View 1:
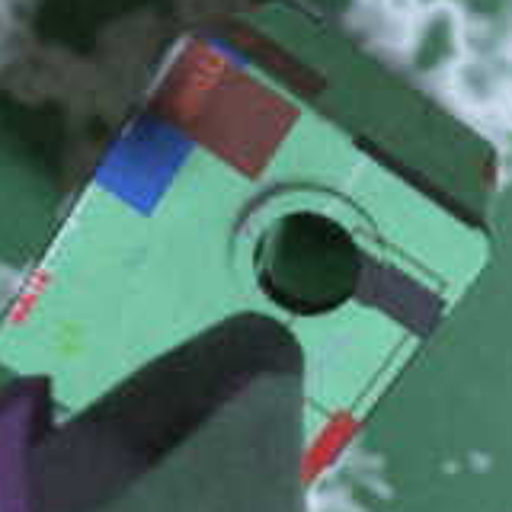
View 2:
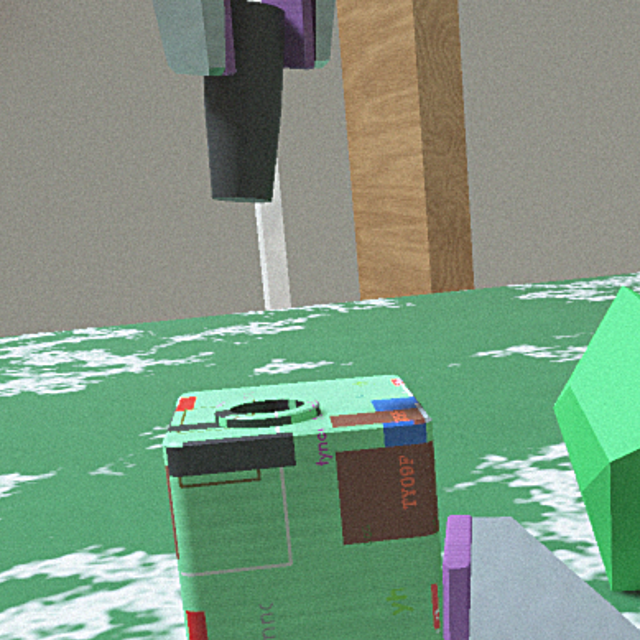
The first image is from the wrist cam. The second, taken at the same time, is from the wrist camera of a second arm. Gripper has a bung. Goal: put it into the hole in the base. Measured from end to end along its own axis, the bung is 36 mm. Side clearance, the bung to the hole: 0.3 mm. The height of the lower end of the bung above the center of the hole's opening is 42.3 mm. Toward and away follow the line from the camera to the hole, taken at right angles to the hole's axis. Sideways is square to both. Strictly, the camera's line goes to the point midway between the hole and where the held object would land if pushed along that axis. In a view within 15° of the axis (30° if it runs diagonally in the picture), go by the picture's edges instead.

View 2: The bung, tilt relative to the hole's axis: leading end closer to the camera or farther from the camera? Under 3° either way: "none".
closer
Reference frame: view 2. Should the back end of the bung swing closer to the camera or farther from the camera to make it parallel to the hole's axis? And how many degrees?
closer, 5°
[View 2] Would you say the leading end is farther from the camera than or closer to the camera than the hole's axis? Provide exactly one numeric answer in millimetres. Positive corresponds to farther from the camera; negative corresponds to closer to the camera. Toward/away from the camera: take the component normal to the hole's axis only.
-1.6
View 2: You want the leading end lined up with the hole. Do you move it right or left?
right
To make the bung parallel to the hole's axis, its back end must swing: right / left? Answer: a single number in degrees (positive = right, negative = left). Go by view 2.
-6
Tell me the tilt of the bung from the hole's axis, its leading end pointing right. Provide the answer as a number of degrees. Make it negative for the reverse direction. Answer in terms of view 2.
-6
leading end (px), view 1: [255, 361]
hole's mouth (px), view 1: [306, 264]
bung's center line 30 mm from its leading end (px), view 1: [137, 479]
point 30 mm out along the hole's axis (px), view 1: [264, 332]
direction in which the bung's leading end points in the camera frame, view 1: [0.22, -0.31, 0.92]
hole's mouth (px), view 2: [267, 406]
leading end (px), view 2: [242, 200]
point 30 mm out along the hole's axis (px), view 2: [252, 261]
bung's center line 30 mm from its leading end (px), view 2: [243, 44]
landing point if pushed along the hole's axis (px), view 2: [263, 408]
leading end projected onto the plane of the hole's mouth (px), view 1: [317, 258]
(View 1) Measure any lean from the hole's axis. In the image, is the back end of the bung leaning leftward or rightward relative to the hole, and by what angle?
Leftward, 7°
